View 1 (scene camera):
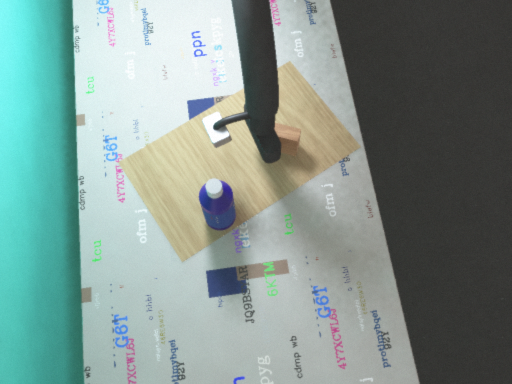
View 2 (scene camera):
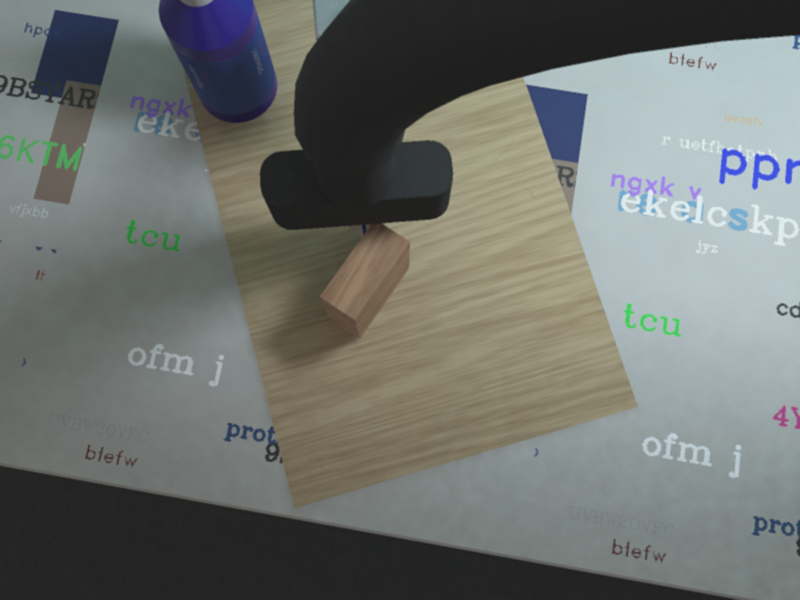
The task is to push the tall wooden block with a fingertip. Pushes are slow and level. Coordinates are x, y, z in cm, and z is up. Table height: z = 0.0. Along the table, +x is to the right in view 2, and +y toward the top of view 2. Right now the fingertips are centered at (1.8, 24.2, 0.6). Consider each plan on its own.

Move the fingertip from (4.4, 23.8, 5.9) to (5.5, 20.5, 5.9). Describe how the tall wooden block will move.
It slides, and turns clockwise by about 25° (seen from above).

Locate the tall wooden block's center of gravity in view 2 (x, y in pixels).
(367, 281)

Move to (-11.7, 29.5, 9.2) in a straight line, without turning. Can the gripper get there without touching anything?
Yes.

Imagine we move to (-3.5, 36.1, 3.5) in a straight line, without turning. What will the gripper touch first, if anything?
The bottle

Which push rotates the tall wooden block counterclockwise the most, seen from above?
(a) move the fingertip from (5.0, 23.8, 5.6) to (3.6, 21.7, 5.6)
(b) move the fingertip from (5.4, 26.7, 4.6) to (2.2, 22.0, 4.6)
(b)
